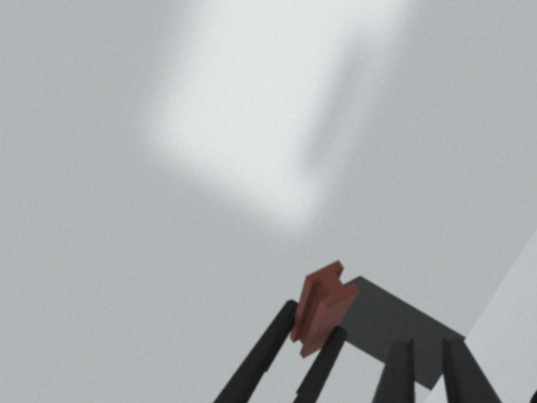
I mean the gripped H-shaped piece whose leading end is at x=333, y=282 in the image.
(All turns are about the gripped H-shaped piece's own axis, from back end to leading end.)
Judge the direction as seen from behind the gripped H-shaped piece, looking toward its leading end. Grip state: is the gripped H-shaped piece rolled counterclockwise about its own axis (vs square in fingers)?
Yes
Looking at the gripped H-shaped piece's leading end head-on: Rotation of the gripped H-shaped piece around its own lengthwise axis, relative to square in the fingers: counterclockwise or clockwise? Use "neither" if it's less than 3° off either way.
Clockwise
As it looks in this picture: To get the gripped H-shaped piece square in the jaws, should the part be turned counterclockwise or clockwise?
Counterclockwise
